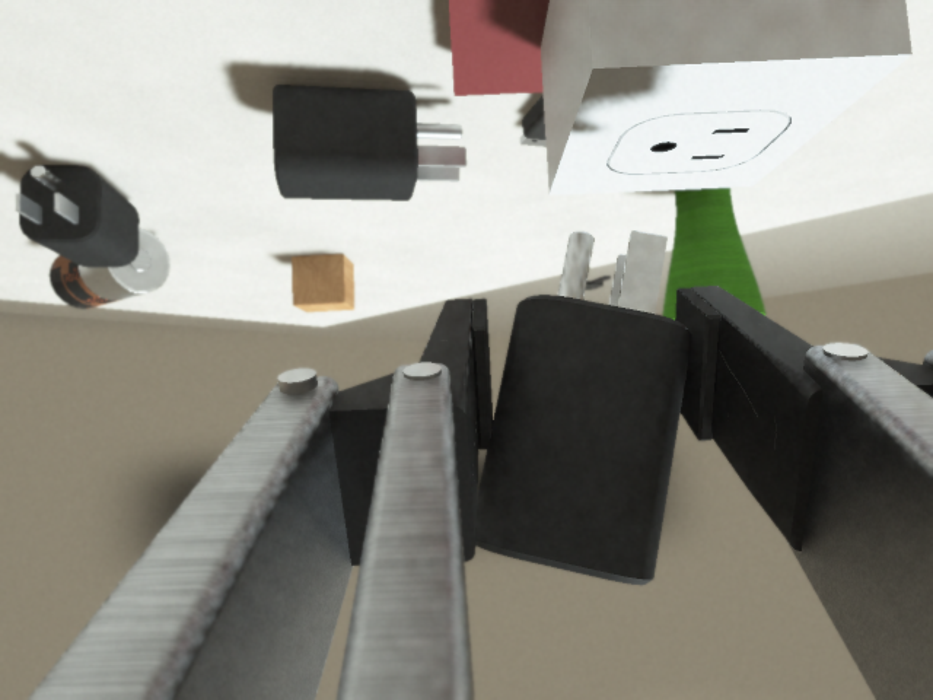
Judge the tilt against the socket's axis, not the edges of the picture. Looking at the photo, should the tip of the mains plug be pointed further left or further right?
It should be pointed further left.

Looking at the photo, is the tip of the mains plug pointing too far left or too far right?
It's pointing too far right.

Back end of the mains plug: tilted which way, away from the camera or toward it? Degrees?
Toward the camera, 8.3°

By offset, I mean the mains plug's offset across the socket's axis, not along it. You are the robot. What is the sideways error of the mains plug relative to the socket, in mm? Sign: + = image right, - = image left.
-15.9 mm

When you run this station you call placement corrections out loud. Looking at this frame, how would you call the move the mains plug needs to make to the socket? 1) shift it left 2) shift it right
2

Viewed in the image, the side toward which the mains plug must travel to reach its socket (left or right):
Right

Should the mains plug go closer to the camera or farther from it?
Farther
